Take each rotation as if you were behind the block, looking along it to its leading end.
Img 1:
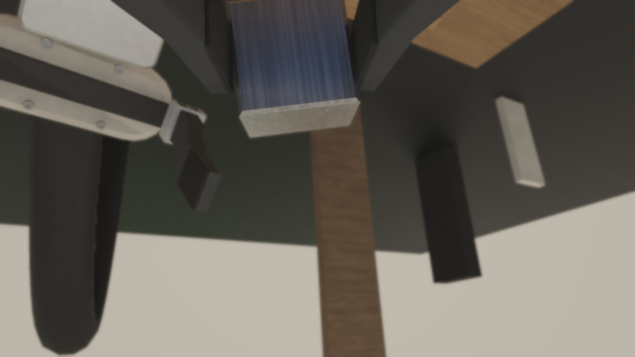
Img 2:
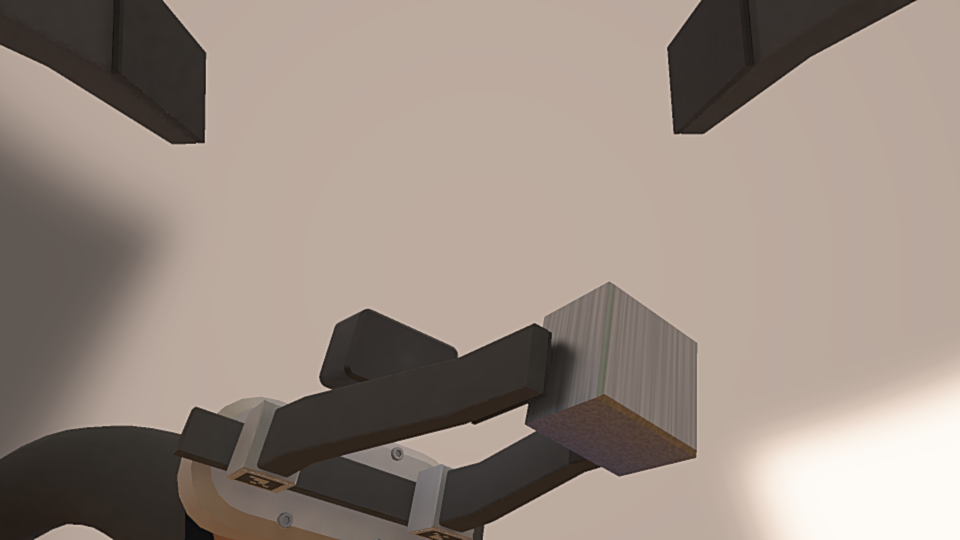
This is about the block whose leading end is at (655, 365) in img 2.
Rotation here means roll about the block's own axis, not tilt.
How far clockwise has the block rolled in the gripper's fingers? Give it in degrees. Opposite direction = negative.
-6

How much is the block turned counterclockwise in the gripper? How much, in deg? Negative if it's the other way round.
6
